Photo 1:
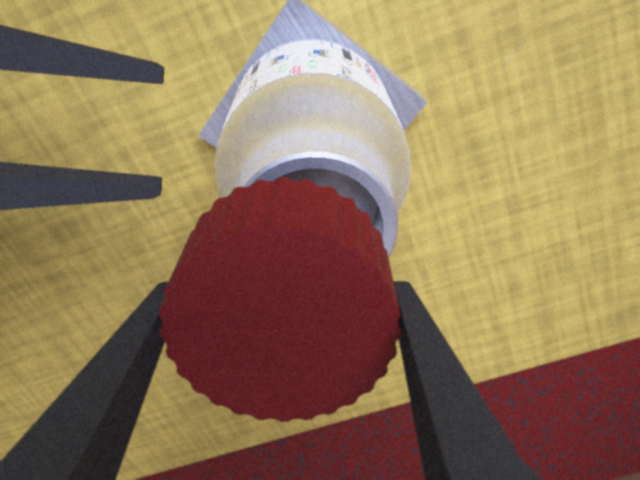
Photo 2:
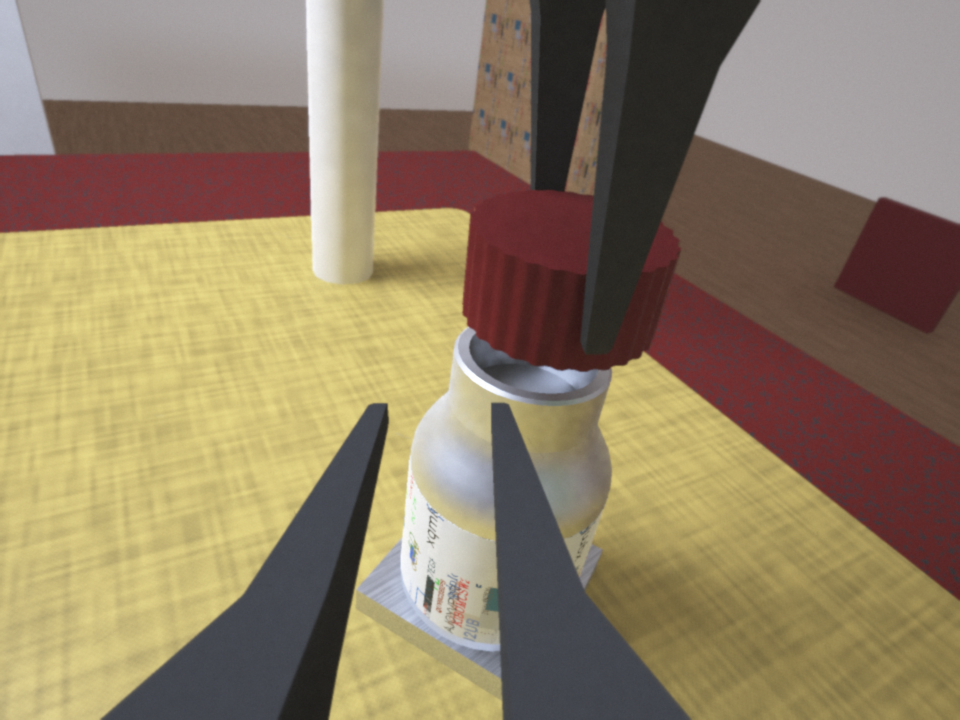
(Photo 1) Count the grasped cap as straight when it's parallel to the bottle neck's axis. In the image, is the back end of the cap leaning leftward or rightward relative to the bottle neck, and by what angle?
Leftward, 2°
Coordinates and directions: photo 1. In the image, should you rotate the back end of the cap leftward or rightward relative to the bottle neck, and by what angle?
Rightward, 2°
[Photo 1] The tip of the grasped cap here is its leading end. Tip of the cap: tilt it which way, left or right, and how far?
2° to the left
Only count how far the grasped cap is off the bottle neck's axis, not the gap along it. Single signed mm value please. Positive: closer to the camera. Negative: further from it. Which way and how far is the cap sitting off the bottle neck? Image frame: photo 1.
-1.8
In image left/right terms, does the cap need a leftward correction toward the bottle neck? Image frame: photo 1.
No
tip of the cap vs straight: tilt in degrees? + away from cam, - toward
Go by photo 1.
+2°
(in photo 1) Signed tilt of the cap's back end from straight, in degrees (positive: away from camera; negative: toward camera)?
-2°
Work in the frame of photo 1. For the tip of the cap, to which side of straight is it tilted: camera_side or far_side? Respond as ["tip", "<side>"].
["tip", "far_side"]
